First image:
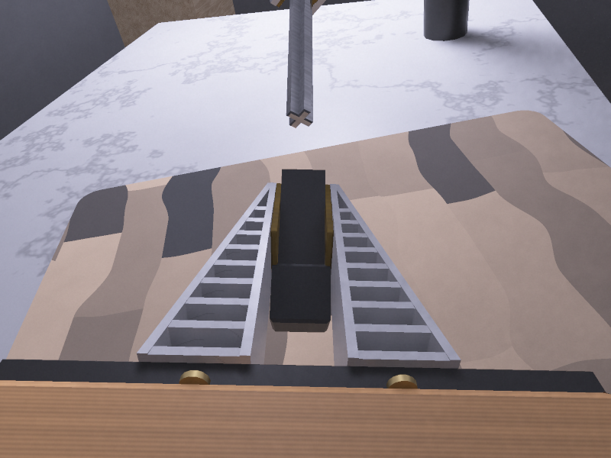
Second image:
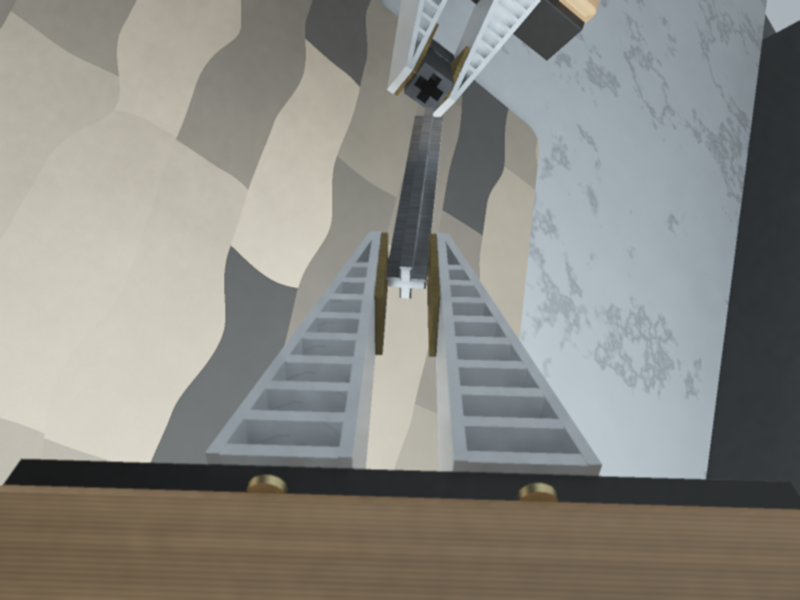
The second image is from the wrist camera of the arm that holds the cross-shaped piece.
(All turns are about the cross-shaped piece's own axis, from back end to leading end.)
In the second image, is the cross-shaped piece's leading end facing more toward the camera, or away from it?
Away
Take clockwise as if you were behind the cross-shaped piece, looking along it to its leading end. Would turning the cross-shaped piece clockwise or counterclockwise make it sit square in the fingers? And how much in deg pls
0°
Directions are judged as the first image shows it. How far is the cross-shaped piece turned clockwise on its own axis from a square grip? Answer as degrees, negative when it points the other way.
0
